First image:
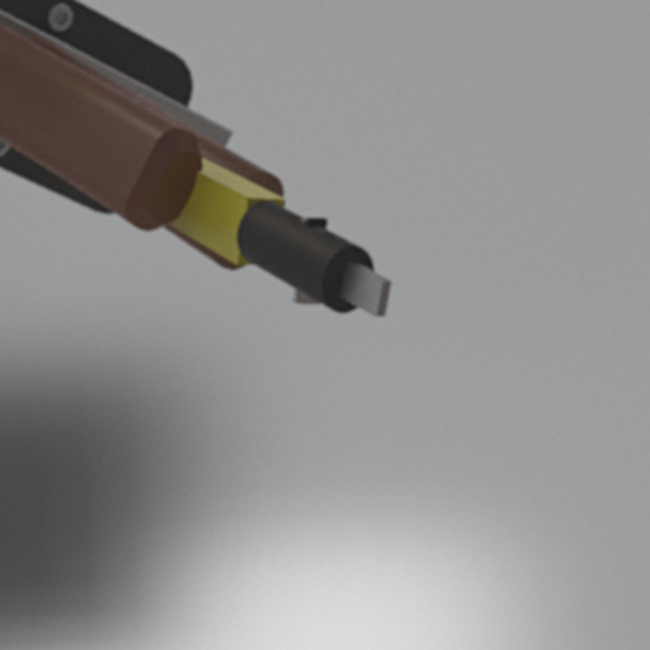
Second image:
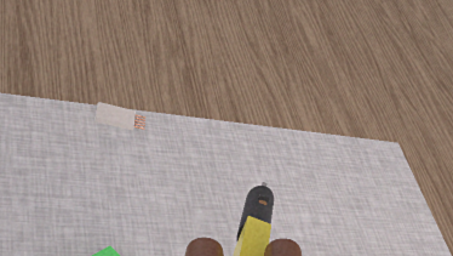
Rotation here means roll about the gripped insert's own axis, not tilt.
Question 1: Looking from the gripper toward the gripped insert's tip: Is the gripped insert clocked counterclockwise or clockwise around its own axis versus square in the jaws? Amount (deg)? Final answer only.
19.9 deg clockwise
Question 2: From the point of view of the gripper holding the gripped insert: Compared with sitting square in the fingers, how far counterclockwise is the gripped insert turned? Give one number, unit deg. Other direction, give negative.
-19.9
